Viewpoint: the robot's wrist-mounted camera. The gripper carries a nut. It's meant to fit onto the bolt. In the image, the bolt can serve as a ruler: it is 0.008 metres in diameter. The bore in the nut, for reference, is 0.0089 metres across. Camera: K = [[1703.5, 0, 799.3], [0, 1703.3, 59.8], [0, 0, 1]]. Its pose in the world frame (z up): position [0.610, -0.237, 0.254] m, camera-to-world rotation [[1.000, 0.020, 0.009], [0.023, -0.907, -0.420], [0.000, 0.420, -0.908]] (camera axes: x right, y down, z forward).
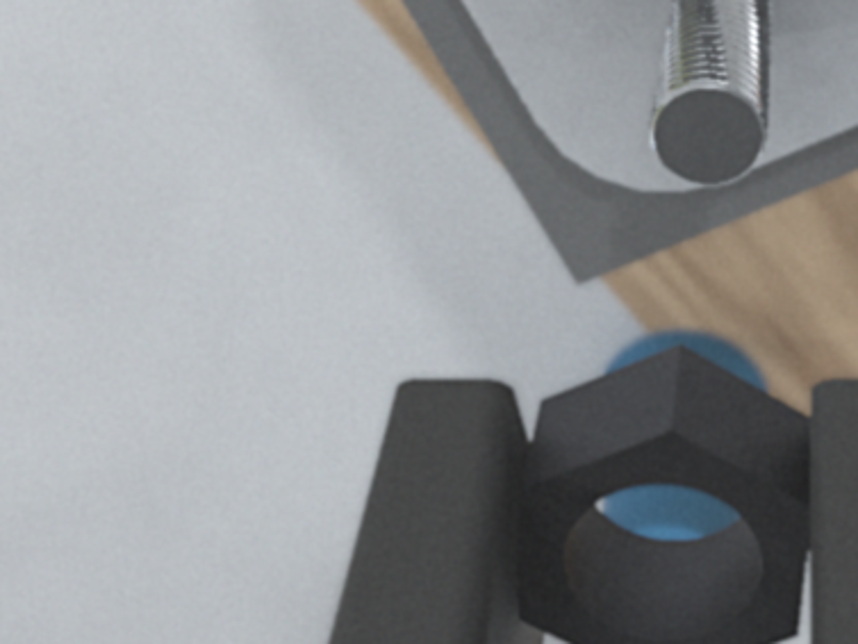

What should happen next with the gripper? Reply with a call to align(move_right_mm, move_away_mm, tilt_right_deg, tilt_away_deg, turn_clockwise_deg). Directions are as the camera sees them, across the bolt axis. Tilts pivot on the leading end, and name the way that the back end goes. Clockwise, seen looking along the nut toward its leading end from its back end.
align(0.0, 0.0, 0, 0, 0)
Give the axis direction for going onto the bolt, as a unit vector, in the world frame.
[0.00, 0.00, -1.00]
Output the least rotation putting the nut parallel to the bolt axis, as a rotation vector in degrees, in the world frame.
[0, 0, 0]
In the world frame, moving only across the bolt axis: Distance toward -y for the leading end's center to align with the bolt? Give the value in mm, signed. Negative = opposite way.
0.0
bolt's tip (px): [707, 137]
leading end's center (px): [672, 467]
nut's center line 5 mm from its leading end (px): [665, 537]
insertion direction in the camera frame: [0.00, -0.42, 0.91]
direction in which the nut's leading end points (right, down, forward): [0.00, -0.42, 0.91]
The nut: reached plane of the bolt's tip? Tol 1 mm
no
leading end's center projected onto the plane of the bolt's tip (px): [707, 137]
